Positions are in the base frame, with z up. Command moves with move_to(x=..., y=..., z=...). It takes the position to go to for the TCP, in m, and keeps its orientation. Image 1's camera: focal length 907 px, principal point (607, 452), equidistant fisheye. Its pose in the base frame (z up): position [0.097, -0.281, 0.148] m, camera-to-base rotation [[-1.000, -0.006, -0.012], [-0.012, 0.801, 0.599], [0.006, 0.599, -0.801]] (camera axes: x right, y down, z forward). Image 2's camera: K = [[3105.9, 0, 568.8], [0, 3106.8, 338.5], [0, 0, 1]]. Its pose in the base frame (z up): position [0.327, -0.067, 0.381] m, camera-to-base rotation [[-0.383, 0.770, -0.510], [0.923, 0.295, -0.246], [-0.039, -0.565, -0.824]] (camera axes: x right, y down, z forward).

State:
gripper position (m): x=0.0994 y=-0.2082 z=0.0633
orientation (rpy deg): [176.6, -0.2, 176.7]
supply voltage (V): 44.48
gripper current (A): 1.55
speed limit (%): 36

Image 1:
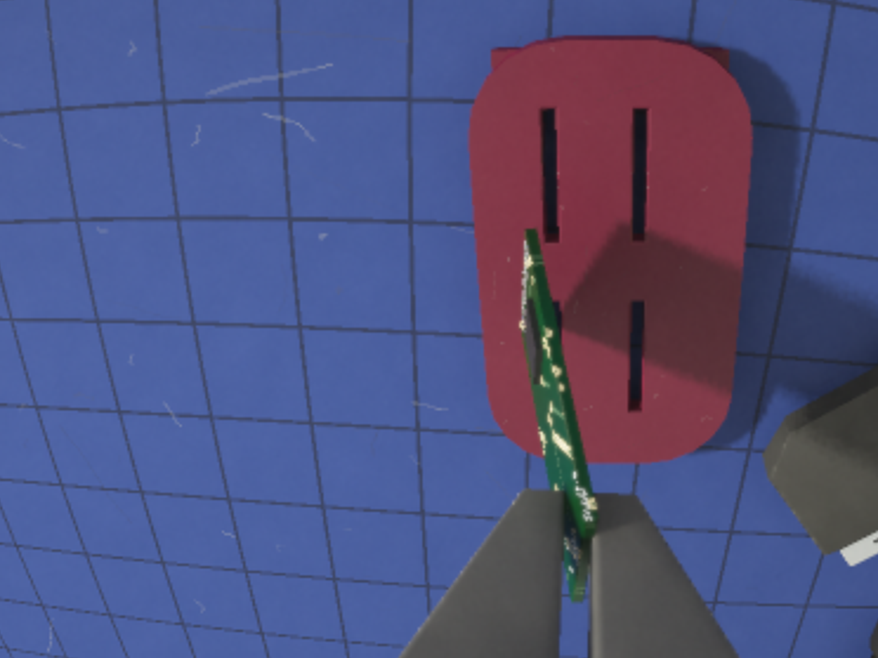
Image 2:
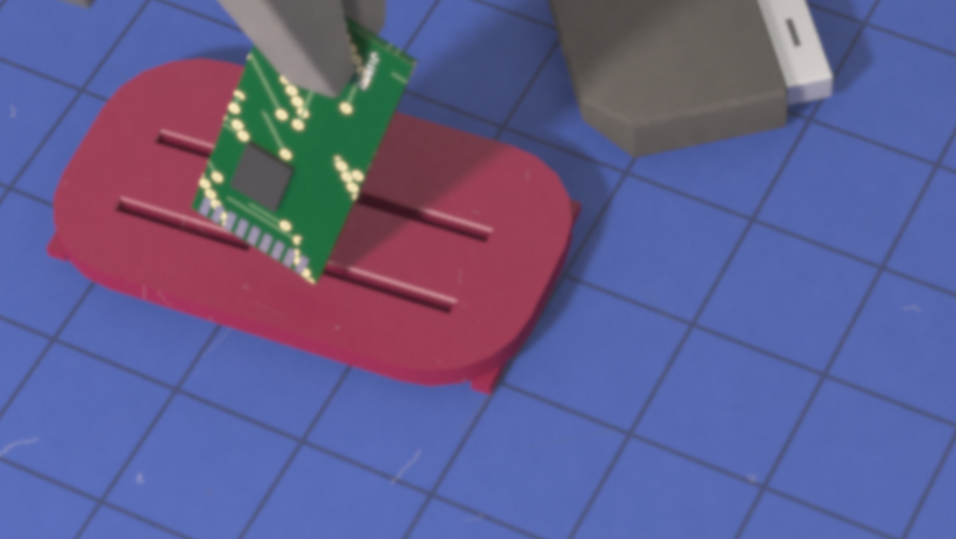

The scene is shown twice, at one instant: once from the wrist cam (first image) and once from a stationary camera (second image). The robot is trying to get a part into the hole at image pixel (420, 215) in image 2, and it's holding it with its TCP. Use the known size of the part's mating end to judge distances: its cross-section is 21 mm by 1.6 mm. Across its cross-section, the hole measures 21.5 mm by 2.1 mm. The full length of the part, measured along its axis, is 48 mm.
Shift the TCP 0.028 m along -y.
move_to(x=0.0994, y=-0.2362, z=0.0633)

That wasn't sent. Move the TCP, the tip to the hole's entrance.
move_to(x=0.0823, y=-0.1906, z=0.0570)
